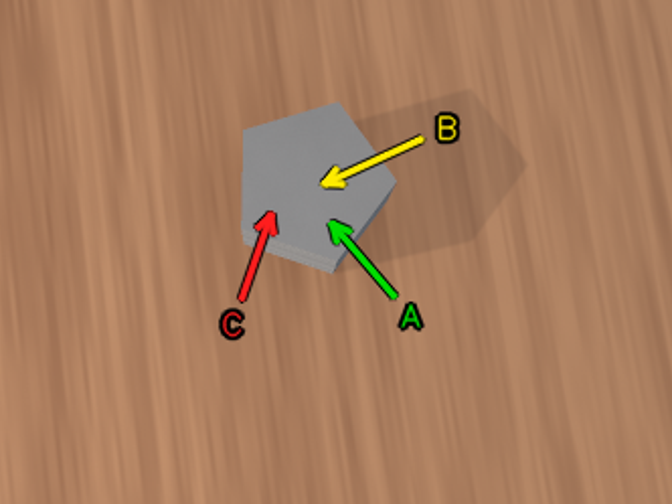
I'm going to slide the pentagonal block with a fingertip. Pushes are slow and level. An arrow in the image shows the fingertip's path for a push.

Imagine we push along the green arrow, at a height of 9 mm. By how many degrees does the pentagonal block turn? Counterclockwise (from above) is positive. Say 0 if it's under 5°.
0
